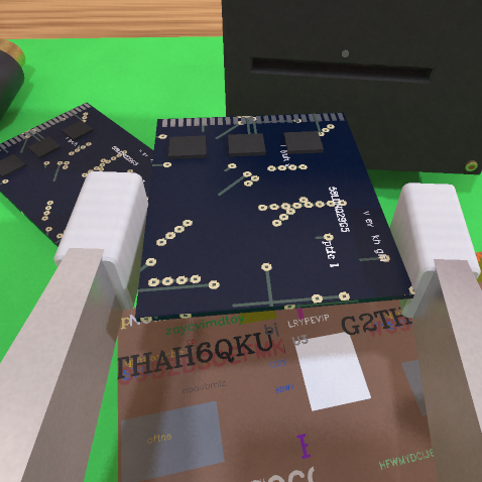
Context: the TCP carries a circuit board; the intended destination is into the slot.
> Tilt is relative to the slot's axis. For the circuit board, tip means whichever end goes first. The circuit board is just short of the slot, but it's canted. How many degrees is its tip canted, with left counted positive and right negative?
+7.9°
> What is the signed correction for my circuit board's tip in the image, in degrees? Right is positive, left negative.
7.9°
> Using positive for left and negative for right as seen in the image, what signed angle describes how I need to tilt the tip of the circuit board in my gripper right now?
-7.9°
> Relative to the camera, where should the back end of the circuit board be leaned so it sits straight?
Away from the camera
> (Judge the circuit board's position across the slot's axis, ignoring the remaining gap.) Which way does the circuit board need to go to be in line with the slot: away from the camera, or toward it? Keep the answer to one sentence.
It needs to go toward the camera.
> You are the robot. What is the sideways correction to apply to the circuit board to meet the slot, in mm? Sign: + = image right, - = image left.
+24.9 mm
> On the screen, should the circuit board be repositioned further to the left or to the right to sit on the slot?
It should be repositioned further to the right.
